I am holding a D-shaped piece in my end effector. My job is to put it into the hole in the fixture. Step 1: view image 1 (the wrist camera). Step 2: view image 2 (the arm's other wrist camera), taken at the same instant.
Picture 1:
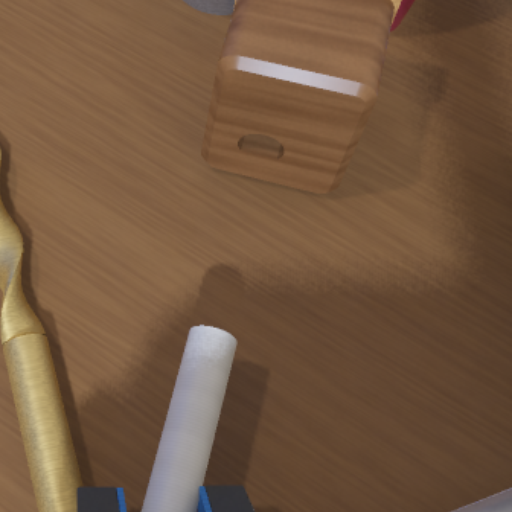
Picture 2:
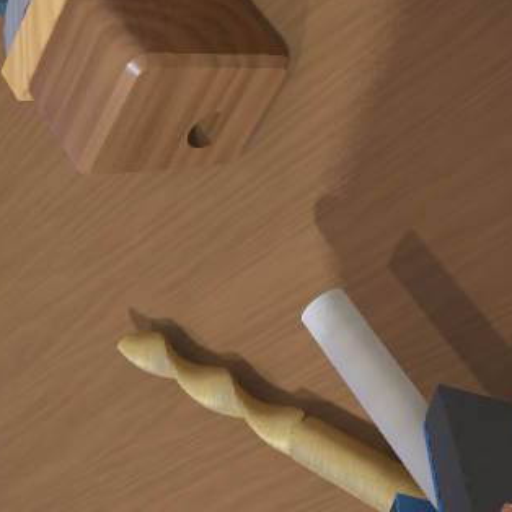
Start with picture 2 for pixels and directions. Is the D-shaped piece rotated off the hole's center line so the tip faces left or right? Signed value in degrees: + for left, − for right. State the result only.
0
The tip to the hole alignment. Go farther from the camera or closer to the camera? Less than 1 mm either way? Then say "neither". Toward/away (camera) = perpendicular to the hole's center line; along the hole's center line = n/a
farther
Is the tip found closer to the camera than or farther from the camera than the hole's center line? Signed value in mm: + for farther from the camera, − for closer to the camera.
-2.7
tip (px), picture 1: (213, 336)
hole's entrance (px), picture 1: (260, 147)
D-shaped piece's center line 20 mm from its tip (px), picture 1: (187, 438)
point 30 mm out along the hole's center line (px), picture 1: (229, 272)
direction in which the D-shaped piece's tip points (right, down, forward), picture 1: [0.31, -0.83, 0.46]
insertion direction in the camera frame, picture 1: [0.31, -0.83, 0.46]
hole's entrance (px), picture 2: (208, 130)
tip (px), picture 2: (322, 305)
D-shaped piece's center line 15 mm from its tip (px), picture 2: (372, 373)
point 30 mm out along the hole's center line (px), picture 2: (289, 239)
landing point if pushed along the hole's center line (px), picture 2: (195, 130)
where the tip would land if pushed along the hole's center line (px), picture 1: (263, 138)
